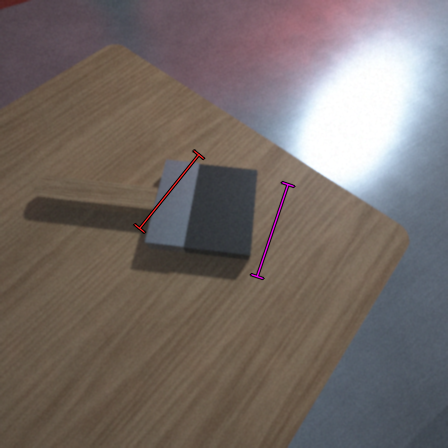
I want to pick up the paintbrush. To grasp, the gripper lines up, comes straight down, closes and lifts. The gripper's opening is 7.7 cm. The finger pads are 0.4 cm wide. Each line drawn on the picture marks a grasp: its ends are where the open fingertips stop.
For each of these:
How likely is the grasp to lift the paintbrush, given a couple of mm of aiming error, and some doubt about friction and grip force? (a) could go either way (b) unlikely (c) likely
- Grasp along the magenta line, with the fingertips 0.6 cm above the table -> b
